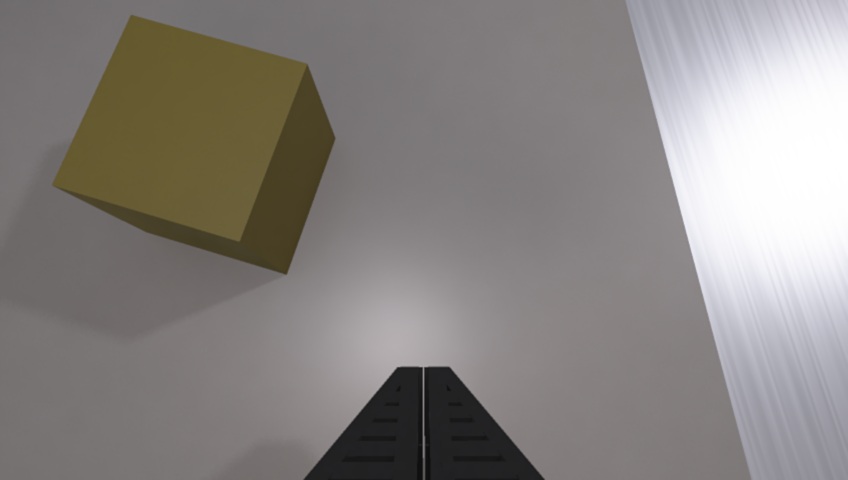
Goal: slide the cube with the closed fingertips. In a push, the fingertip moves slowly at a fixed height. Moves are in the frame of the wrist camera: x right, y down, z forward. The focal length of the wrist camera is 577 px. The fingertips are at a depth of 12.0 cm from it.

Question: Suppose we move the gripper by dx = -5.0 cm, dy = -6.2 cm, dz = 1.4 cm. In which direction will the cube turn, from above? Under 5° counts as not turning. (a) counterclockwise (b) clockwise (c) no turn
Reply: a

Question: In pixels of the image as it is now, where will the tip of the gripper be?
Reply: (208, 102)

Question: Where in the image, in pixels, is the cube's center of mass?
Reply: (216, 158)

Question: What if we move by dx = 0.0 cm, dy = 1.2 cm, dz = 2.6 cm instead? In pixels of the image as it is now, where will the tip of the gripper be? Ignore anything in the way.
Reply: (423, 405)

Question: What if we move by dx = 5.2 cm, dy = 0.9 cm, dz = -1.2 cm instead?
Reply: (702, 449)

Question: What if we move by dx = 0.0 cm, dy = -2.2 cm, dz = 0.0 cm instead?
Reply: (423, 280)

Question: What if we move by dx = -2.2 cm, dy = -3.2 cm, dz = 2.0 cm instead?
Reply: (333, 233)

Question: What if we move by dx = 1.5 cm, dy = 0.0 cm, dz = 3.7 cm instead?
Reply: (478, 351)
